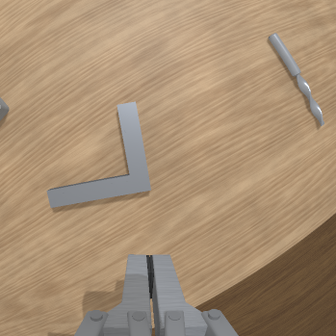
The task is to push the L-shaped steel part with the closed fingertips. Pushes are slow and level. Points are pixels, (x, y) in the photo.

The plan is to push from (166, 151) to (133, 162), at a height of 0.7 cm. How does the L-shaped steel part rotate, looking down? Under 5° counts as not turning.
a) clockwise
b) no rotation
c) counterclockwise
b
